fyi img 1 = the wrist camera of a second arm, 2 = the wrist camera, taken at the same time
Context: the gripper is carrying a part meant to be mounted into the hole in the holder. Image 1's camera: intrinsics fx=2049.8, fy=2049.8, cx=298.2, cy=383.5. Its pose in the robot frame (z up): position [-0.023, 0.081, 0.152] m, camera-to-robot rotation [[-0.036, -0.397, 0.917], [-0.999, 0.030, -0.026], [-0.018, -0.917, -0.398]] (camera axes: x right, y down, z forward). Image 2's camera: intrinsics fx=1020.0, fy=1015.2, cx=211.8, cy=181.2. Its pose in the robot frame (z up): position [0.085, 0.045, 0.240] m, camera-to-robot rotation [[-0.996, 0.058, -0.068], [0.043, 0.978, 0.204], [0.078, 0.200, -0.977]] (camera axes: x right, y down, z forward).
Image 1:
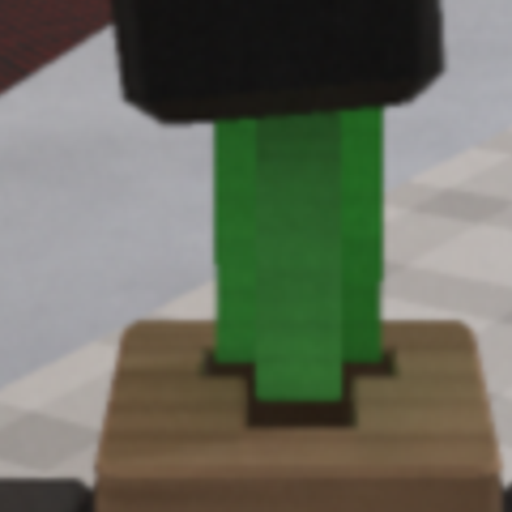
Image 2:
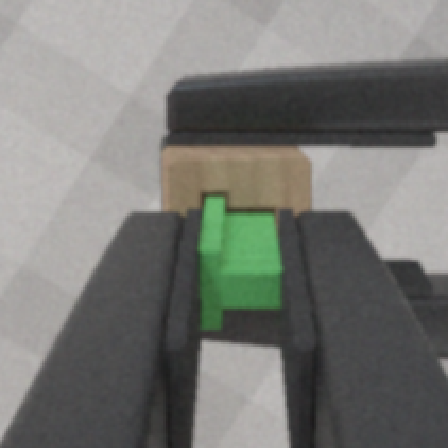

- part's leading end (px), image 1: (298, 376)
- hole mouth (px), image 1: (298, 386)
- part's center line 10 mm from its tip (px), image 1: (298, 182)
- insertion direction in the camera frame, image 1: [0.00, 0.92, 0.40]
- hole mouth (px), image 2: (239, 228)
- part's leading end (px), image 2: (240, 229)
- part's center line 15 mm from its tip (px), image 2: (240, 259)
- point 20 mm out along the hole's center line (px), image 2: (258, 269)
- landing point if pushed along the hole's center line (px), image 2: (239, 228)
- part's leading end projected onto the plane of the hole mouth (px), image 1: (298, 386)
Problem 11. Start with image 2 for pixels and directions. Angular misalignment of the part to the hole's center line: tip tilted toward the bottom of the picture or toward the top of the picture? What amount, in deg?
0°
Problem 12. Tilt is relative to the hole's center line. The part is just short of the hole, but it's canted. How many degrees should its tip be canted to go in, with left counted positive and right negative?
+6°
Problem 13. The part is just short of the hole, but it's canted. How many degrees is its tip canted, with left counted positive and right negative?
-6°
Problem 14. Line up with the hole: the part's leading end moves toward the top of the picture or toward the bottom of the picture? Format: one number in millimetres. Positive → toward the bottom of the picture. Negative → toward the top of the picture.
0
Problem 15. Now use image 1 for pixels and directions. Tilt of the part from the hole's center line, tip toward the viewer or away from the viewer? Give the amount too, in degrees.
6° toward
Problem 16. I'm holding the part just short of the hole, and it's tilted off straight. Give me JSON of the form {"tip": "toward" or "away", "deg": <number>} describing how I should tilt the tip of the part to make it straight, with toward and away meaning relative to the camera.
{"tip": "away", "deg": 6}
